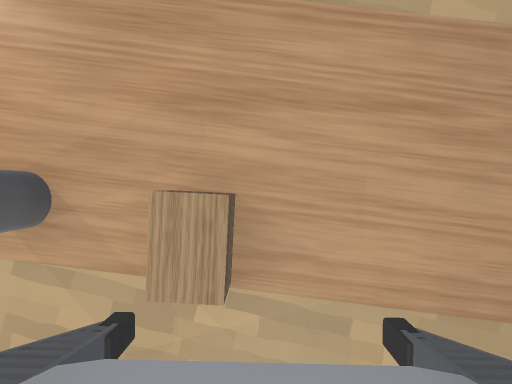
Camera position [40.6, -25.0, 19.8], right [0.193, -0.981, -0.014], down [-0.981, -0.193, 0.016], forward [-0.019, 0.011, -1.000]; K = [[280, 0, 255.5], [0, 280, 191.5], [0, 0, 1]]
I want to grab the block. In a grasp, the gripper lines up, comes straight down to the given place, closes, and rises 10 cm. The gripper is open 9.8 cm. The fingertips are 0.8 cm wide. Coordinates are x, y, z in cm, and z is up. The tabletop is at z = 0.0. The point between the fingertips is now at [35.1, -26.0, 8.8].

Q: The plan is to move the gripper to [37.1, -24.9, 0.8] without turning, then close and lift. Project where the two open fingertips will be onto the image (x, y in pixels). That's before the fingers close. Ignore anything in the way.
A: [176, 236] and [320, 238]

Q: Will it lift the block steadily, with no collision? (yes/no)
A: no

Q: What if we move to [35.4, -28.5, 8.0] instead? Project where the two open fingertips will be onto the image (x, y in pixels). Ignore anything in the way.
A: [202, 320] and [434, 325]
